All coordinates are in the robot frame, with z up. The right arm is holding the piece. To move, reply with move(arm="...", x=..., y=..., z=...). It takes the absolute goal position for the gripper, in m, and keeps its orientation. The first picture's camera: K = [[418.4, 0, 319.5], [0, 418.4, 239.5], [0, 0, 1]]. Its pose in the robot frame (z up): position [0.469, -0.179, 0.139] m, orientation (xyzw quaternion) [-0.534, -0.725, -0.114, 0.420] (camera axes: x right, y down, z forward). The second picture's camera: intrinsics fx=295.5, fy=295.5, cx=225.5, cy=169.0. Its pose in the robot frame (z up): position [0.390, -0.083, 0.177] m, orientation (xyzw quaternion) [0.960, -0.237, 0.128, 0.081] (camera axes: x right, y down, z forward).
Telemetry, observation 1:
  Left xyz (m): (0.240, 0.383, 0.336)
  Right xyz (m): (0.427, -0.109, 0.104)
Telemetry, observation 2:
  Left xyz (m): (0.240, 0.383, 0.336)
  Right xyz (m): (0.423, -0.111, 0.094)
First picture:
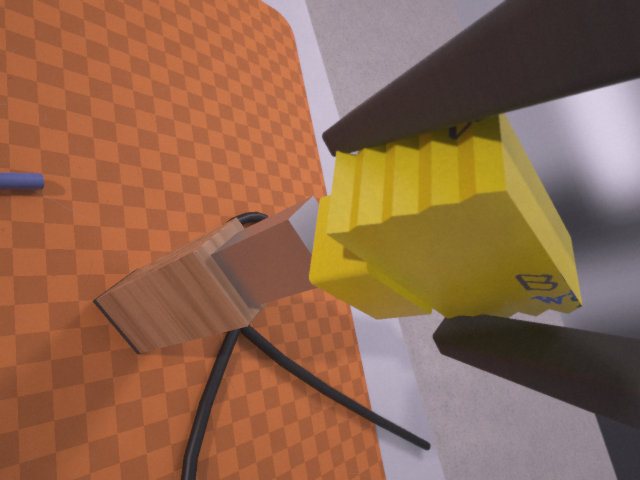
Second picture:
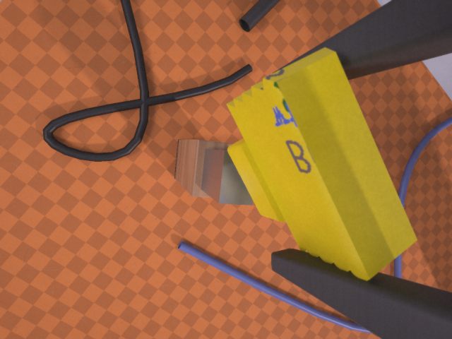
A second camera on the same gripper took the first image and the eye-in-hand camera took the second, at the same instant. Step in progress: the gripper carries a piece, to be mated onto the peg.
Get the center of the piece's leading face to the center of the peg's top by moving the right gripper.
move(arm="right", x=0.414, y=-0.112, z=0.084)
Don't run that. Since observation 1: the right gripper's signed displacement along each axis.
(-0.004, -0.002, -0.010)
